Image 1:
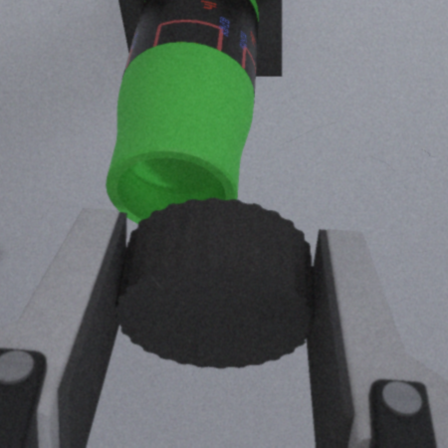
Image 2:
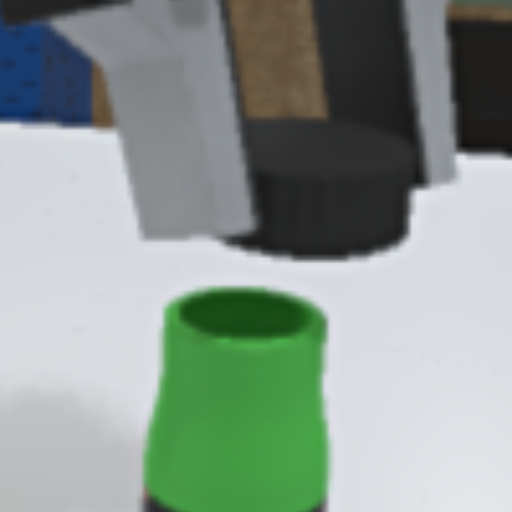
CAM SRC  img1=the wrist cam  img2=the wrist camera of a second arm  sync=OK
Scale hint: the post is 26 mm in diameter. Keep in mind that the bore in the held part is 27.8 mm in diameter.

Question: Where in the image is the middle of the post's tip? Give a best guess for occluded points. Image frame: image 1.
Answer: (171, 194)
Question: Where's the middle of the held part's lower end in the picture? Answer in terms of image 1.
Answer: (219, 256)
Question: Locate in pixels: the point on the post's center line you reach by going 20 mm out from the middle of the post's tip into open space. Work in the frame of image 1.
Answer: (156, 285)
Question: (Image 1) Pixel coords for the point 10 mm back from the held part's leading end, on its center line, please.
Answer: (215, 306)
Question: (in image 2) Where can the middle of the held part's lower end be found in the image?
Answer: (301, 224)
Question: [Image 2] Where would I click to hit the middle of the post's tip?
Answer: (245, 314)
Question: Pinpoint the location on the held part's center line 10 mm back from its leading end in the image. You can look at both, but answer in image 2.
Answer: (306, 163)
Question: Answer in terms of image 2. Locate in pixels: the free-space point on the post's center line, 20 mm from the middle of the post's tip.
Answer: (252, 192)
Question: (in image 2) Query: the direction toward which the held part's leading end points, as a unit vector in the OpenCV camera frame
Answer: [-0.03, 0.90, 0.43]
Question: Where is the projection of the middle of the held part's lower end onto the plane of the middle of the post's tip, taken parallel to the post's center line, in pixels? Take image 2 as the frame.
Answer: (296, 301)
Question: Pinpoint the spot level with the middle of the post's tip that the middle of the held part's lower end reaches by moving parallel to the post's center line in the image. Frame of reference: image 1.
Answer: (224, 200)
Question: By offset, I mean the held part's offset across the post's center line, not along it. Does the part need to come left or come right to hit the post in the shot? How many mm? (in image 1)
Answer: Left, 10.4 mm
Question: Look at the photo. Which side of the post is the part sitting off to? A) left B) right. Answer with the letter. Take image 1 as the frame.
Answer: B
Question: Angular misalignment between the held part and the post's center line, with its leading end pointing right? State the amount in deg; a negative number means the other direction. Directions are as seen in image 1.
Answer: -1
